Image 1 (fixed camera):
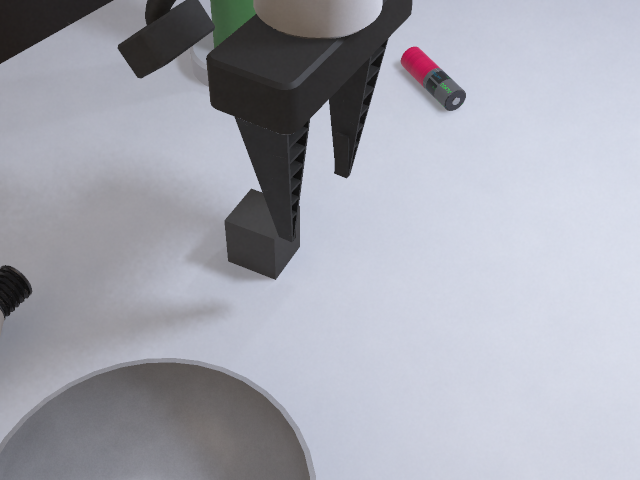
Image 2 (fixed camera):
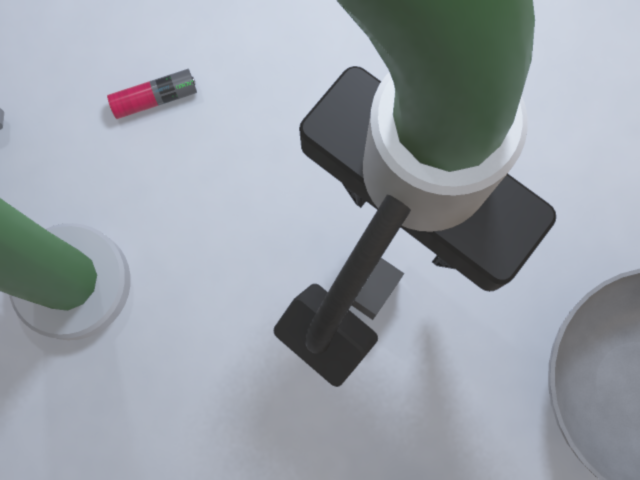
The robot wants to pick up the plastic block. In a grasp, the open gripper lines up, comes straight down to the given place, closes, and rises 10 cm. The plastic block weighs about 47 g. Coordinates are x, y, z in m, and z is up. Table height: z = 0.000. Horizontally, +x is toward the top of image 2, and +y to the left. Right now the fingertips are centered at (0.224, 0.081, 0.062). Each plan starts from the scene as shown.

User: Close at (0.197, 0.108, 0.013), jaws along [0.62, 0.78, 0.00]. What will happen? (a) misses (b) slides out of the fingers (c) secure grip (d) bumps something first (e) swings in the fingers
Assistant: c

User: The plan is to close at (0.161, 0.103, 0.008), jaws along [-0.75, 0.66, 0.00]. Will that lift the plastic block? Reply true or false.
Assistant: false

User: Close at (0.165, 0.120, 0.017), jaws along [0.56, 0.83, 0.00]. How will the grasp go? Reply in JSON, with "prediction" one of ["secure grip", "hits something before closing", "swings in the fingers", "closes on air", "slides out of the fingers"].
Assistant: {"prediction": "closes on air"}

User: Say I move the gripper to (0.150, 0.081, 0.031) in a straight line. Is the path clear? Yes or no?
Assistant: No

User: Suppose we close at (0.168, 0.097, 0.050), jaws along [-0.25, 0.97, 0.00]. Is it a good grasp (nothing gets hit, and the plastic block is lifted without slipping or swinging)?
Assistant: No

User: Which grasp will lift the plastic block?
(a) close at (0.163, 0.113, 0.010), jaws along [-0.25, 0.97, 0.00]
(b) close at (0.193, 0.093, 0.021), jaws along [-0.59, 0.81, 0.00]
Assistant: (b)

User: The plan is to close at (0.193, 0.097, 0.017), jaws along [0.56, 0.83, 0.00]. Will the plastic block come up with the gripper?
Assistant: Yes.

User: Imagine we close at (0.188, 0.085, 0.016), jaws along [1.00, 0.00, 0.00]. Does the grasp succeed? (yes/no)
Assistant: no

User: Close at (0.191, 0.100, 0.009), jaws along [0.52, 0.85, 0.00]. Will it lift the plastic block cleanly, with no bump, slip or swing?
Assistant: Yes.

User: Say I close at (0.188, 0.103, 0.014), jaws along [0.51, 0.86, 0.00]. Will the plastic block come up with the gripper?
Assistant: Yes.
